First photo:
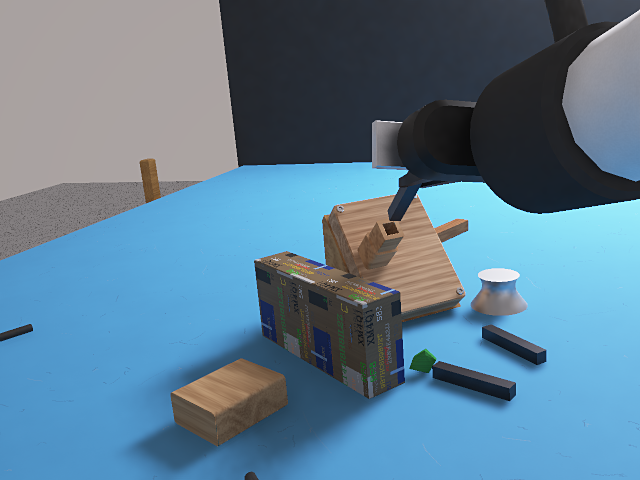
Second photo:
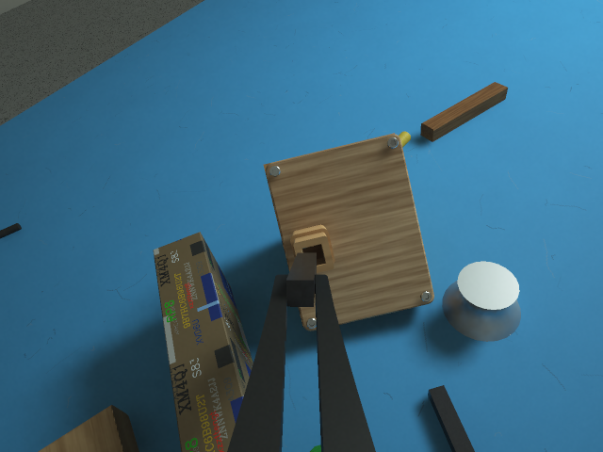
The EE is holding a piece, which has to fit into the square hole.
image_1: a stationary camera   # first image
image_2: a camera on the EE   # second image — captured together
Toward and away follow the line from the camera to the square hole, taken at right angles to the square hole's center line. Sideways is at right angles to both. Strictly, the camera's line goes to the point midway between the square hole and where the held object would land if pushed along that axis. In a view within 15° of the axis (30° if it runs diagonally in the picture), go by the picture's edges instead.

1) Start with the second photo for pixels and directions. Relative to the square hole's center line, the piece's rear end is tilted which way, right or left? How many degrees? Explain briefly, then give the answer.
Tip at (307, 262)
50 mm back along its center line: (300, 291)
If it were straight, that would be at (309, 289)
The difference has a component of 9.0 px left
At about 3.17 px/mm, that's 9.0 / 3.17 = 2.8 mm
Its rear end leans asin(2.8 / 50) = 3° that way, so its tip points right
Final answer: left, 3°
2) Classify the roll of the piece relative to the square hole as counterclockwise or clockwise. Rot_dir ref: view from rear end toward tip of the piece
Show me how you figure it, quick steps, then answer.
Across its tip, its midline runs from (297, 262) to (316, 262)
Matched to the square hole, that would run from (297, 264) to (316, 260)
So it's rolled about 13° clockwise
Final answer: clockwise
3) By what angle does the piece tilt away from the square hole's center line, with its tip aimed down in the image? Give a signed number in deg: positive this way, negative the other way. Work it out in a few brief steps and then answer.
Tip at (307, 262)
50 mm back along its center line: (300, 291)
If it were straight, that would be at (309, 289)
The difference has a component of 2.0 px down in the image
At about 3.11 px/mm, that's 2.0 / 3.11 = 0.6 mm
Its rear end leans asin(0.6 / 50) = 1° that way, so its tip points up in the image
Final answer: -1
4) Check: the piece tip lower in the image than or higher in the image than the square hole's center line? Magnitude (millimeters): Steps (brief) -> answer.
Tip at (307, 262), square hole at (313, 256)
Gap along the axis ≈ 17.5 mm
Pushed straight in, it lands at (306, 256)
Its miss has a component of 0.2 px up in the image
Scale that way ≈ 2.05 px/mm
Offset = 0.2 / 2.05 = 0.1 mm
Final answer: higher, 0.1 mm
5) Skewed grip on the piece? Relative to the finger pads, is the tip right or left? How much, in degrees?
right, 3°
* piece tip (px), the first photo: (394, 215)
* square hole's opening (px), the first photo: (390, 228)
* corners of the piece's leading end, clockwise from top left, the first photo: (387, 210), (398, 210), (400, 220), (389, 220)
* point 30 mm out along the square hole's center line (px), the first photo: (404, 206)
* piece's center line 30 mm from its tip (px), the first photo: (406, 192)
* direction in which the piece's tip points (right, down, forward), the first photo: [-0.18, 0.49, 0.85]
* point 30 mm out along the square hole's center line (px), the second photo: (316, 267)
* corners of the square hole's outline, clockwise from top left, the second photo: (301, 248), (321, 244), (325, 263), (306, 268)
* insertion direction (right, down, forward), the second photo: [0.00, -0.08, 1.00]
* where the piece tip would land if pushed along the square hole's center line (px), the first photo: (386, 228)
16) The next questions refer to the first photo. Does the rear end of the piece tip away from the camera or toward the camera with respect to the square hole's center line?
toward
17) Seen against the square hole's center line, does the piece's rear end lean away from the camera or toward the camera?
toward
